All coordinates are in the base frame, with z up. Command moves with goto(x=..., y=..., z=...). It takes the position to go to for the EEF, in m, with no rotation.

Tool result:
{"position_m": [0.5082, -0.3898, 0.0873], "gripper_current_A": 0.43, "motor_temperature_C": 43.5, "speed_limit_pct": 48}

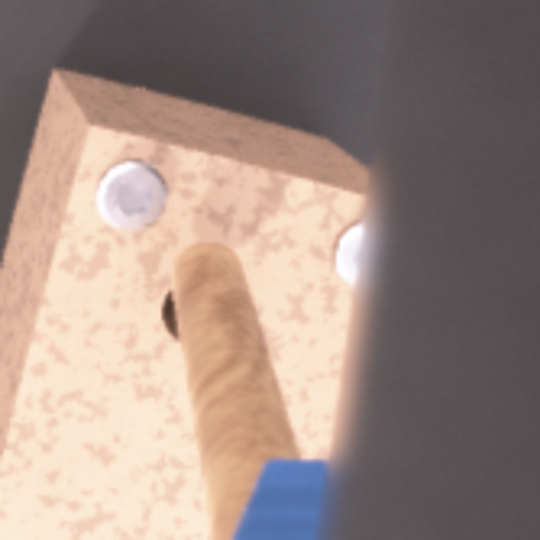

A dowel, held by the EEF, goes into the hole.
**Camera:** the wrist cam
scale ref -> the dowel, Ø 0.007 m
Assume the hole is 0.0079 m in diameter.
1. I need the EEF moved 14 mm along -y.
goto(x=0.5082, y=-0.4038, z=0.0873)
